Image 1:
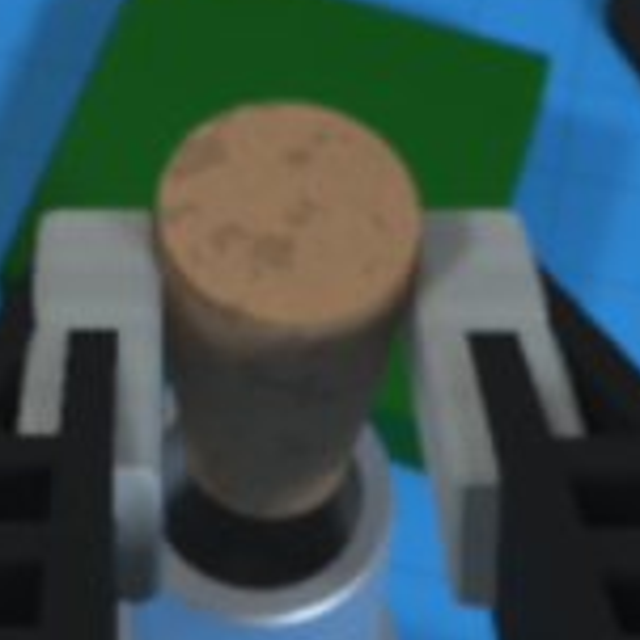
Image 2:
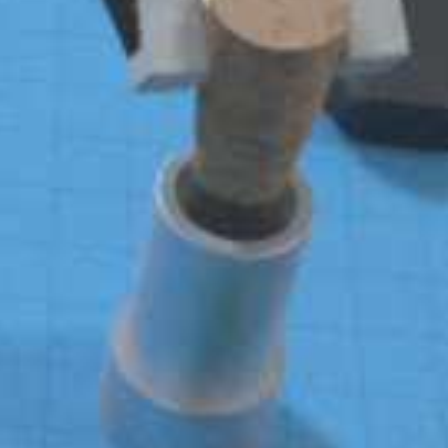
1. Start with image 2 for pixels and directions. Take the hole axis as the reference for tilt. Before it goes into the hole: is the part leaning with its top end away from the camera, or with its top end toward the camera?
toward
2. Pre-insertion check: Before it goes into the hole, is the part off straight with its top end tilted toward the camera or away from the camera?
Its top end is tilted 3° toward the camera.
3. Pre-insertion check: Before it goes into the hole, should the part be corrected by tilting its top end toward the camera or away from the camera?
Its top end should be tilted 3° away from the camera.
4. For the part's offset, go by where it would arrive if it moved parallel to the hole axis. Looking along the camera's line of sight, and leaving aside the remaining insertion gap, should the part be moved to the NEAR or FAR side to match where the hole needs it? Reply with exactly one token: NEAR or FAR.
FAR
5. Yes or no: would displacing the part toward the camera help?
No
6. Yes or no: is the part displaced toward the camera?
Yes
